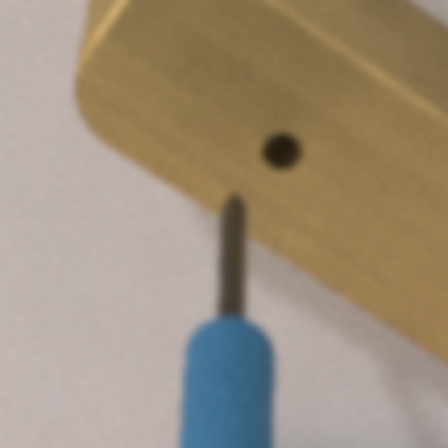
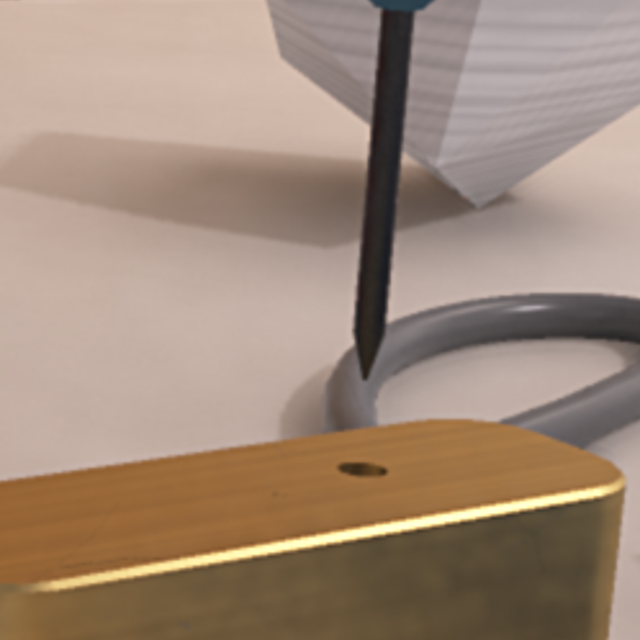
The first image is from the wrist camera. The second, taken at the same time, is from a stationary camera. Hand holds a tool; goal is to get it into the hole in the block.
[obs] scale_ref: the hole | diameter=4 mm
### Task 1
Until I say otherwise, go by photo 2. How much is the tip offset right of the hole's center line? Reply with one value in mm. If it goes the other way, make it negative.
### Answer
0
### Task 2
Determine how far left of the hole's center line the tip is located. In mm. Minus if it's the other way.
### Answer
0
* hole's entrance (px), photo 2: (362, 469)
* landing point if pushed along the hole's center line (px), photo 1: (236, 165)
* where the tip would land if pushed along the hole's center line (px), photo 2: (358, 452)
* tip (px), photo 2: (364, 380)
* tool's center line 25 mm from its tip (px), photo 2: (392, 72)
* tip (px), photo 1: (235, 193)
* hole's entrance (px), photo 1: (281, 151)
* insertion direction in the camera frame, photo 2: [-0.05, 0.97, 0.25]
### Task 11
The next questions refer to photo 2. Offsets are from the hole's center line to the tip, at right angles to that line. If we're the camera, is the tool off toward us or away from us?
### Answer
away from us
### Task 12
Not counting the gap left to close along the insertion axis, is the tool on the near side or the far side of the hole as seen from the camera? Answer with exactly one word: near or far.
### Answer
far
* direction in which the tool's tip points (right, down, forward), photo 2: [-0.05, 0.97, 0.25]
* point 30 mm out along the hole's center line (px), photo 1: (282, 296)
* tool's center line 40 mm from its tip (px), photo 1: (228, 403)
